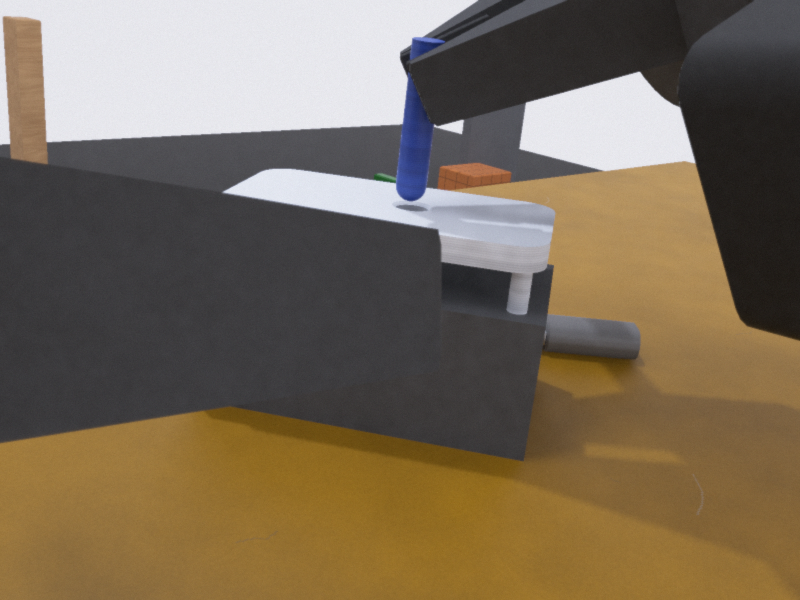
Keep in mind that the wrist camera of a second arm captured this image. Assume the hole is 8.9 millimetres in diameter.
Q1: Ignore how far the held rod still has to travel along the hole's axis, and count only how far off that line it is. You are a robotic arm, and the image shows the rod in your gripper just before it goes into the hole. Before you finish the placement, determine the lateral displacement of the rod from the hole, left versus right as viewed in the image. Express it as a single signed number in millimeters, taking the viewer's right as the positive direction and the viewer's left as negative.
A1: -0.9 mm
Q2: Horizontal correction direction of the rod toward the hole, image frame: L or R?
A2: R
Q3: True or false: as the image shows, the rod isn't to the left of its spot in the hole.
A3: False
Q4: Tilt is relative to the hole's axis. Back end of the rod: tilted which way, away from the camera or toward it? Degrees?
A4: Toward the camera, 3°
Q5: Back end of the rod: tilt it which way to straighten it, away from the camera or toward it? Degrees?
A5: Away from the camera, 3°
